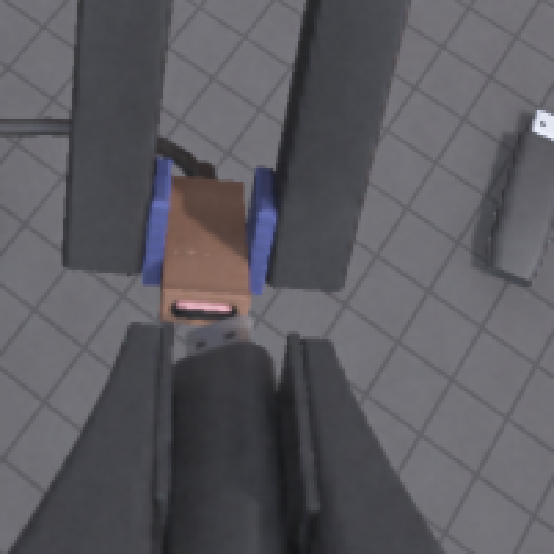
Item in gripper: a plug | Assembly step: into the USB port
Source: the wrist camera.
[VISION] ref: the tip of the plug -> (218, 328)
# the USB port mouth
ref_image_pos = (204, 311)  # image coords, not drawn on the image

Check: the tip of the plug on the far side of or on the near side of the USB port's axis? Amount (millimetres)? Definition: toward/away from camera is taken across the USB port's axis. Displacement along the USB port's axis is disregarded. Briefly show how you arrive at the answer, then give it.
Leading end at (218, 328), USB port at (204, 311)
Gap along the axis ≈ 7.3 mm
Pushed straight in, it lands at (217, 288)
Its miss has a component of 22.4 px to the near side
Scale that way ≈ 6.37 px/mm
Offset = 22.4 / 6.37 = 3.5 mm
So: Near side, 3.5 mm
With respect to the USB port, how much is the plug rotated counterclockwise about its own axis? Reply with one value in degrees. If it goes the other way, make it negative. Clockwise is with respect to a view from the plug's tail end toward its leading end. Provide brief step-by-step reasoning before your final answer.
Across its leading end, its midline runs from (186, 338) to (250, 318)
Matched to the USB port, that would run from (184, 325) to (252, 331)
So it's rolled about 28° counterclockwise
So: +28
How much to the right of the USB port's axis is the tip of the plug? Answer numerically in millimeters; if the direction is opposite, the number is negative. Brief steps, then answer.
Leading end at (218, 328), USB port at (204, 311)
Gap along the axis ≈ 7.3 mm
Pushed straight in, it lands at (217, 288)
Its miss has a component of 13.8 px right
Scale that way ≈ 7.99 px/mm
Offset = 13.8 / 7.99 = 1.7 mm
So: +1.7
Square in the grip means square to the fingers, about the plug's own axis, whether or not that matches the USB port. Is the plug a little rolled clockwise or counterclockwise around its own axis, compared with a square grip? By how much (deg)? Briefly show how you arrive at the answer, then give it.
Across its leading end, its midline runs from (186, 338) to (250, 318)
Square in the fingers, that would run from (184, 325) to (252, 331)
So it's rolled about 28° counterclockwise
So: Counterclockwise, 28°
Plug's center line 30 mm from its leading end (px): (223, 542)
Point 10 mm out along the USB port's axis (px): (204, 367)
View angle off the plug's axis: 41°
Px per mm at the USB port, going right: 8.0
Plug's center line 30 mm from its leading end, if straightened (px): (223, 542)
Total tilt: 0°
